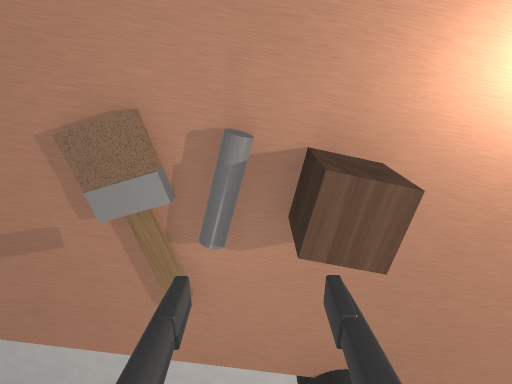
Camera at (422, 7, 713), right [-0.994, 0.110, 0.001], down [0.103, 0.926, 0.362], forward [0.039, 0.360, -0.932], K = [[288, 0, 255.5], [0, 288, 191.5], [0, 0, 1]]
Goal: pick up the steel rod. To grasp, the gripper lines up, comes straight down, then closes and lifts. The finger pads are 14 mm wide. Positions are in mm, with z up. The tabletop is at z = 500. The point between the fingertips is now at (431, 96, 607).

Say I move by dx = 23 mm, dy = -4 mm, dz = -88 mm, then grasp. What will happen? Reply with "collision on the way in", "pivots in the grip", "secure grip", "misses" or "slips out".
slips out
